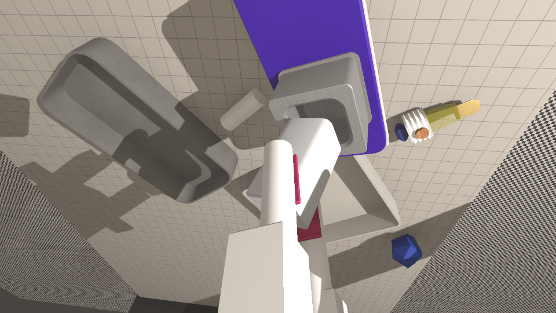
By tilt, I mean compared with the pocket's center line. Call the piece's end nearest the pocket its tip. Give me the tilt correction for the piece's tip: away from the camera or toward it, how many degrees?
Away from the camera, 11°

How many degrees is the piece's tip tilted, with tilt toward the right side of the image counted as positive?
10°

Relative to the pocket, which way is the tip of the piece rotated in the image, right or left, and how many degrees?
Right, 10 degrees

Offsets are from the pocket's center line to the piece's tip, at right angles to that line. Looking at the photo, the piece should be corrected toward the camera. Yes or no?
Yes

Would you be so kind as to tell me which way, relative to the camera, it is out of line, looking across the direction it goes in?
Away from the camera

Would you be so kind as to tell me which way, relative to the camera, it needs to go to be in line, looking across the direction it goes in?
Toward the camera
